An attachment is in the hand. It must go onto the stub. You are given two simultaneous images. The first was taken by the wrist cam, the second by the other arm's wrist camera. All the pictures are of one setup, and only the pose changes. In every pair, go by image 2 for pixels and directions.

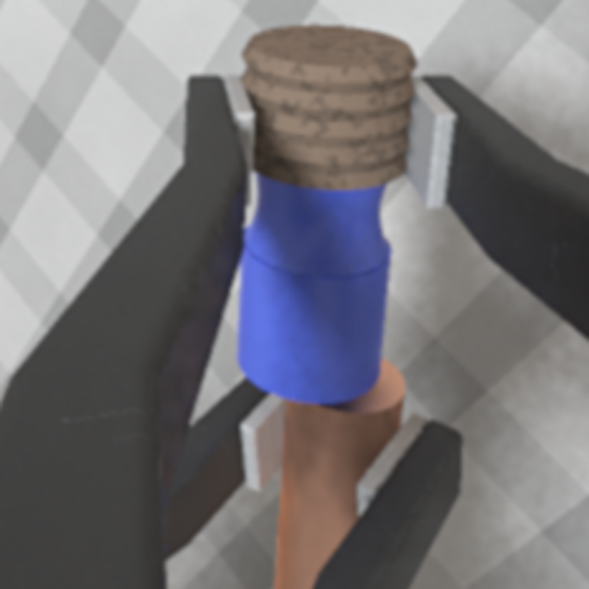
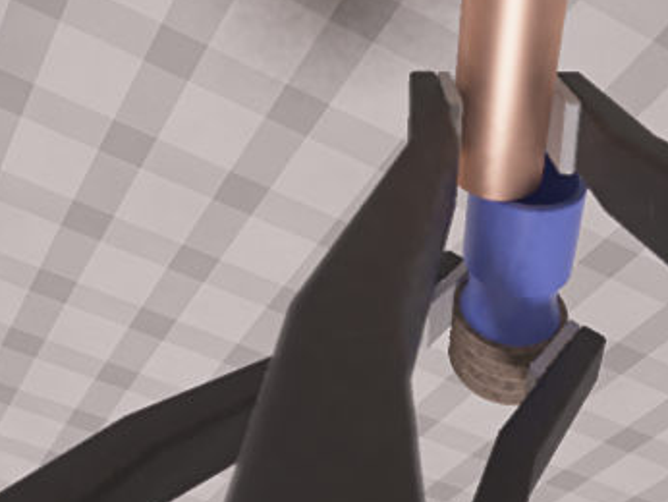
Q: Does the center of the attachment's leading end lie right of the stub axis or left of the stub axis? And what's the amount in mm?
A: Right, 6 mm
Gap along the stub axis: 0 mm

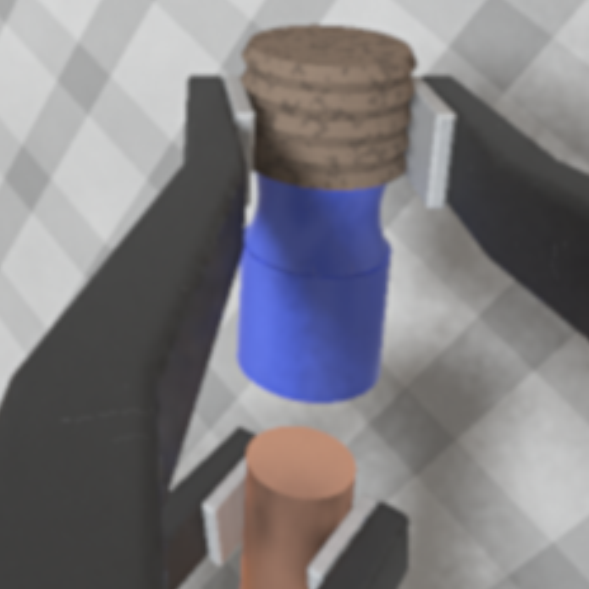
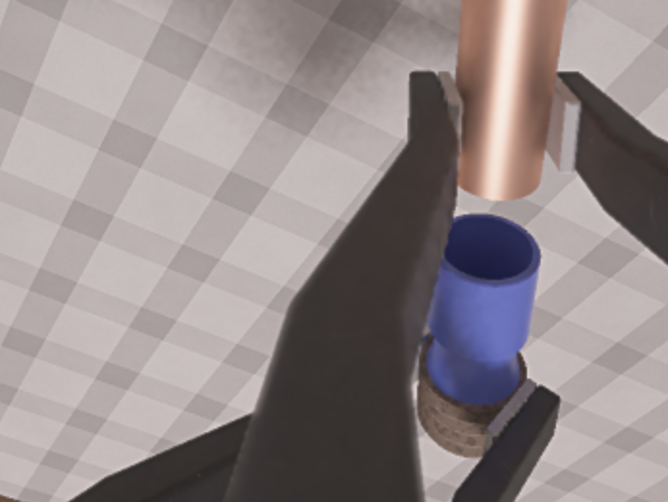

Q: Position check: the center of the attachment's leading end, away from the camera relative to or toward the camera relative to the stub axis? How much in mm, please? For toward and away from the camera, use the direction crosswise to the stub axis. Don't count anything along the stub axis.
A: 0 mm

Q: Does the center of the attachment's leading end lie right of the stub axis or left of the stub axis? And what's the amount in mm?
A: 0 mm
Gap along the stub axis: 17 mm

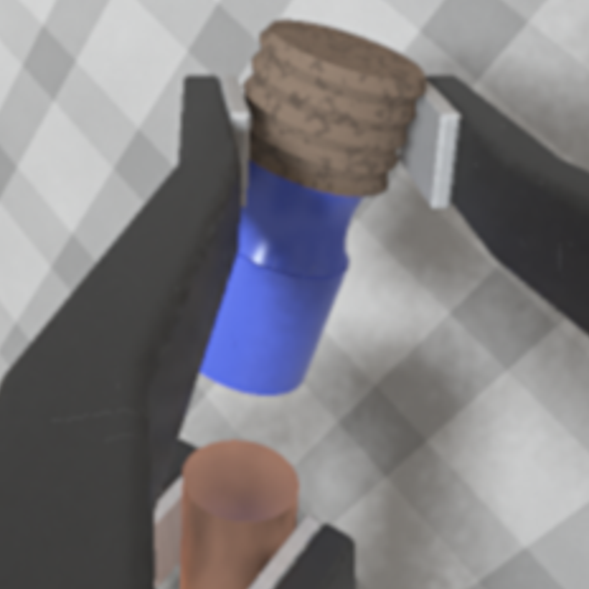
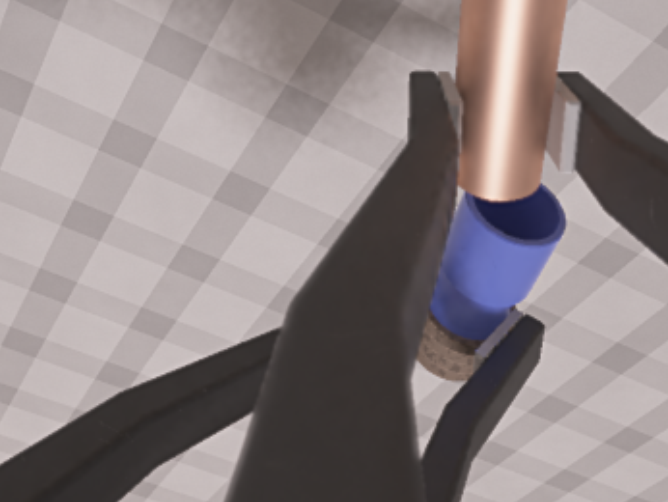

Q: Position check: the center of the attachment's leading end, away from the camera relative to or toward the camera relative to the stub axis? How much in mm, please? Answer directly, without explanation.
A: Away, 9 mm

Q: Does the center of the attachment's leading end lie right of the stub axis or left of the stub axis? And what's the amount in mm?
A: Right, 5 mm
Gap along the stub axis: 13 mm
